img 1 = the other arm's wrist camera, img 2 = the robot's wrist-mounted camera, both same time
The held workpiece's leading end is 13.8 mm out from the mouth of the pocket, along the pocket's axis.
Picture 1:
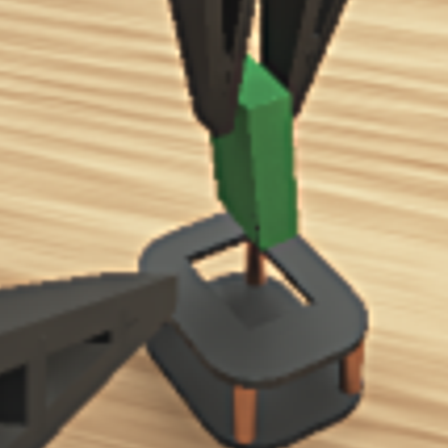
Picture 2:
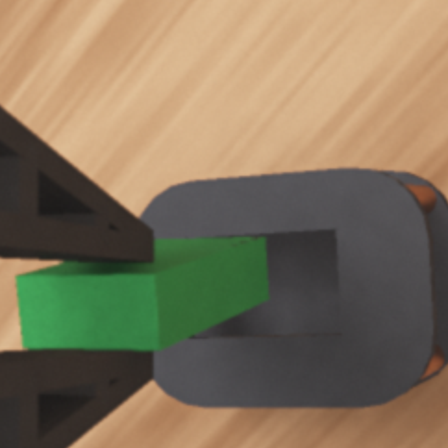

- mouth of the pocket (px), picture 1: (249, 279)
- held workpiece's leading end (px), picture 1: (257, 217)
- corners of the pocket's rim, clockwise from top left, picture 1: (185, 256), (250, 231), (315, 302), (248, 330)
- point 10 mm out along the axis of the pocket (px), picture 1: (249, 243)
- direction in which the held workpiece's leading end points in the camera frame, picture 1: [0.07, 0.77, 0.63]
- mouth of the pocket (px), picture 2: (259, 285)
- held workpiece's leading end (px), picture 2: (207, 268)
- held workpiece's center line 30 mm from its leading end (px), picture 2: (111, 303)
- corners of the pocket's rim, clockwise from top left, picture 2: (180, 238), (335, 228), (342, 334), (187, 338)
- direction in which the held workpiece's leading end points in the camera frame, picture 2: [0.39, -0.18, 0.90]
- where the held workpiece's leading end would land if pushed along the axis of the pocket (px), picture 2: (242, 264)
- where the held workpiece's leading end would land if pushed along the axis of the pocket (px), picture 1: (257, 266)
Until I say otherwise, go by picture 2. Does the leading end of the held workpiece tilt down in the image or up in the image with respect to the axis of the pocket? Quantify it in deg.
up, 5°
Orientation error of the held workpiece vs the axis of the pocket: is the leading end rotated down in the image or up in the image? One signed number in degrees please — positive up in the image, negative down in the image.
5
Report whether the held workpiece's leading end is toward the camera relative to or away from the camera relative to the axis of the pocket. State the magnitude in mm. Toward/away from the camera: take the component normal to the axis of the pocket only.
away, 2.3 mm
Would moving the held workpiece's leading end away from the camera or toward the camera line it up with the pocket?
toward
